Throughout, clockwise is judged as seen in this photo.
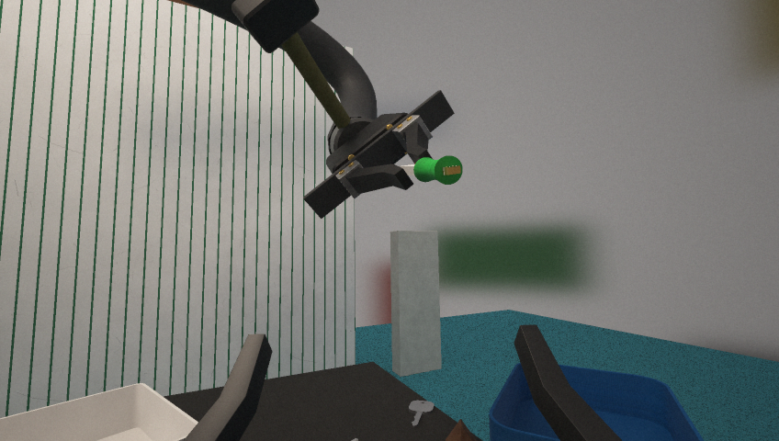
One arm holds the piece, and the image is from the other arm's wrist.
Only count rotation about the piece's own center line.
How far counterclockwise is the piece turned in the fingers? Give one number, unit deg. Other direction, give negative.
-31
